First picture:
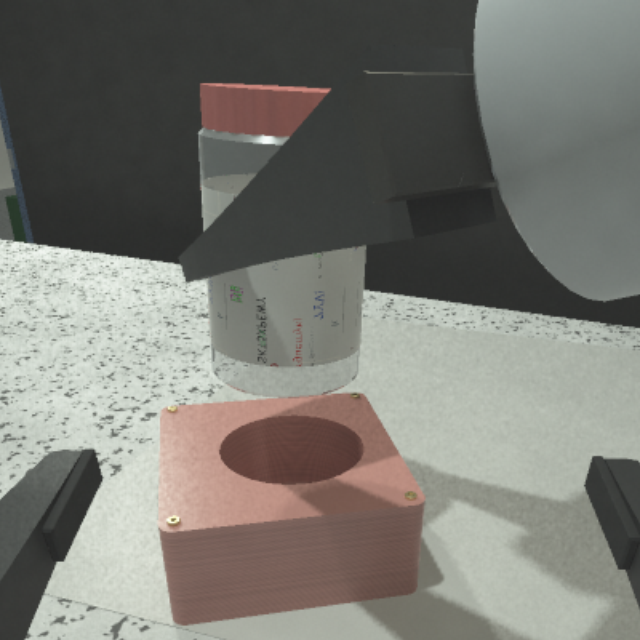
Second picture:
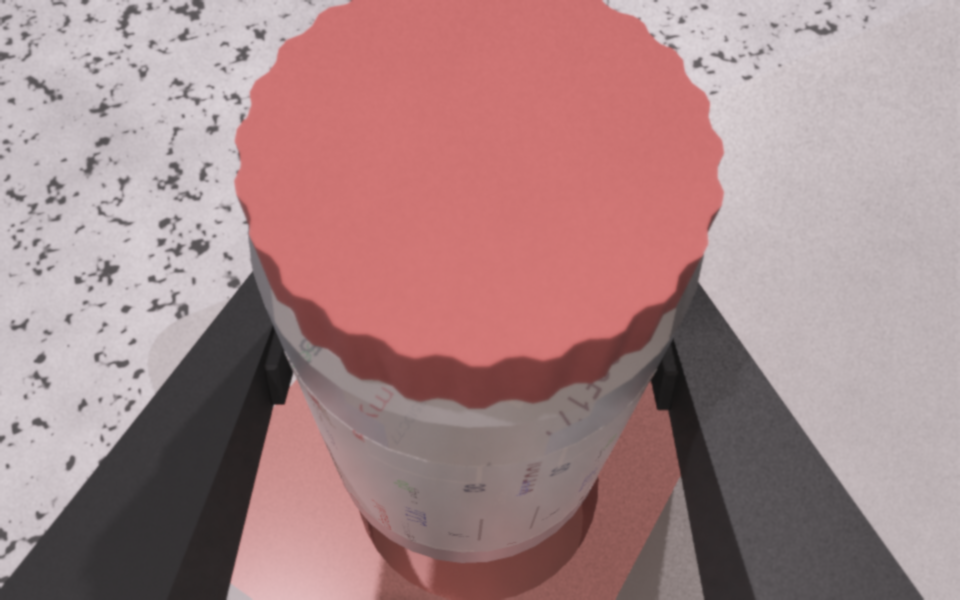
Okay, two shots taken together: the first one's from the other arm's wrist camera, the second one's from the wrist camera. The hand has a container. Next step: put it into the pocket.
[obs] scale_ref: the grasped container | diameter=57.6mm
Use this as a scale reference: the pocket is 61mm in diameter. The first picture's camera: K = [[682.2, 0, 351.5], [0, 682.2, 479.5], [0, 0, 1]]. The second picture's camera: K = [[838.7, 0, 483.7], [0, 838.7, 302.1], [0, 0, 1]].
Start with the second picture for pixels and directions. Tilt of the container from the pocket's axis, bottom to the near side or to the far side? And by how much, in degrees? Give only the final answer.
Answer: 1 degree to the far side
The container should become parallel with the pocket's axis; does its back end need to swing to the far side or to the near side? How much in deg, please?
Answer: 1 degree to the far side
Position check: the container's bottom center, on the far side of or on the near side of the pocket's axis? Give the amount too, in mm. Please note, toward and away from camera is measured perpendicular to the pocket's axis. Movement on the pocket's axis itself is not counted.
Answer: 0 mm
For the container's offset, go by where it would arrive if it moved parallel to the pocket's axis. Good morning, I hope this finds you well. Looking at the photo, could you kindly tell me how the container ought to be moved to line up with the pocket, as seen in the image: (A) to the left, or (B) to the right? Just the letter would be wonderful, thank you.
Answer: B
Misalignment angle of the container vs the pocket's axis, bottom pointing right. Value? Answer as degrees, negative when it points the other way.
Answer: -1
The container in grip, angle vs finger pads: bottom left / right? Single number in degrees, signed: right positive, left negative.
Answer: -1
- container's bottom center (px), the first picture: [286, 370]
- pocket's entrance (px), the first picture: [292, 446]
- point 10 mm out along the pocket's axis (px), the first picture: [291, 425]
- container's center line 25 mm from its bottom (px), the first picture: [286, 308]
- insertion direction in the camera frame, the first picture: [-0.02, 0.85, 0.52]
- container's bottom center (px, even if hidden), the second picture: [468, 426]
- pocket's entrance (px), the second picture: [477, 475]
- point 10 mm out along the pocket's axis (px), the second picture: [477, 462]
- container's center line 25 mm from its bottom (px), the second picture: [470, 382]
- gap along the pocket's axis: 35 mm
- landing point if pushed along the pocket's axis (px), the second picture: [469, 474]
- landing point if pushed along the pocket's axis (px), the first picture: [288, 448]
